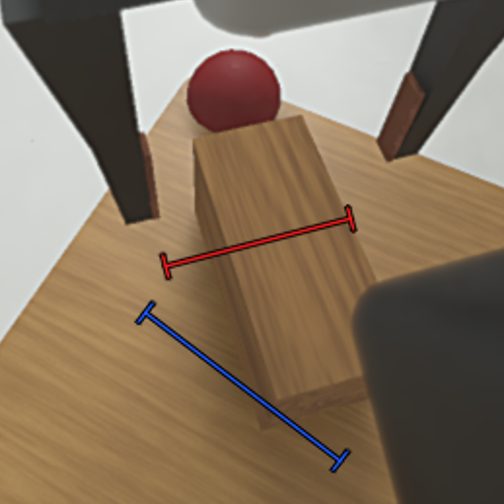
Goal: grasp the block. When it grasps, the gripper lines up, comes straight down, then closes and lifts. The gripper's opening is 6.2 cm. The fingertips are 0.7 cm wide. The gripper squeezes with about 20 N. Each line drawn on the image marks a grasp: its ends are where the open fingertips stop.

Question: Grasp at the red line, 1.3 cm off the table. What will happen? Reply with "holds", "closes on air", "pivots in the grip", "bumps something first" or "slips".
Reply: holds
